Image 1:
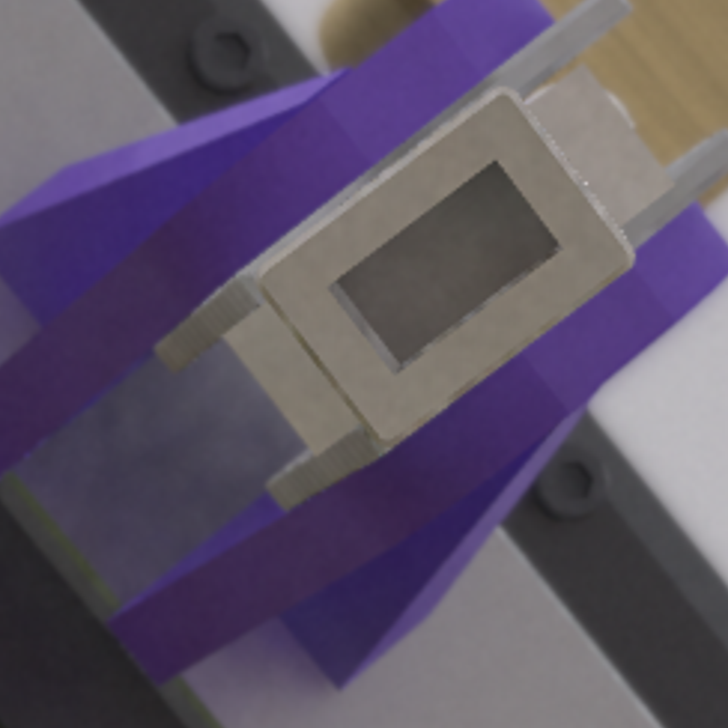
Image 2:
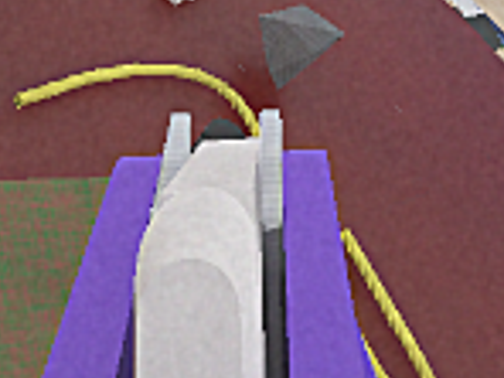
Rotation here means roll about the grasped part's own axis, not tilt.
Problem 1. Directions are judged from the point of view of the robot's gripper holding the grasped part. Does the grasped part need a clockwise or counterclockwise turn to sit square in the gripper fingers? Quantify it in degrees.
Clockwise, 1 degree
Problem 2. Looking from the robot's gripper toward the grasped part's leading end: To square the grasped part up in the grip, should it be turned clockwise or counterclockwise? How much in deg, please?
Clockwise, 1 degree
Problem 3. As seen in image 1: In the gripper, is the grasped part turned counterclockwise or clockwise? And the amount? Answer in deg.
Clockwise, 1 degree
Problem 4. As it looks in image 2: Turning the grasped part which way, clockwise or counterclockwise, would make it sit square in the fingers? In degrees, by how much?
Clockwise, 1 degree
